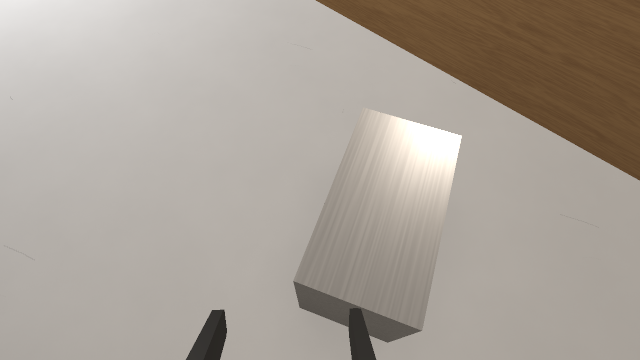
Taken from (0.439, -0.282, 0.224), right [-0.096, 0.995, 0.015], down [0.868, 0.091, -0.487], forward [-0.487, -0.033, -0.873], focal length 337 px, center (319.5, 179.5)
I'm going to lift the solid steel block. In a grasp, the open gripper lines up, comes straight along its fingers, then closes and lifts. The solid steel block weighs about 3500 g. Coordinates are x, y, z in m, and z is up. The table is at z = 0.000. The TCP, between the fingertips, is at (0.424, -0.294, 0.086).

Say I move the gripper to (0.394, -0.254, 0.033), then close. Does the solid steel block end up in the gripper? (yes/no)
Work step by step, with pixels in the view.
Open fingertips: (330, 281) and (414, 280)
Their height above the table: 0.033 m
Way in: a finger hits the solid steel block at (333, 304).
Answer: no
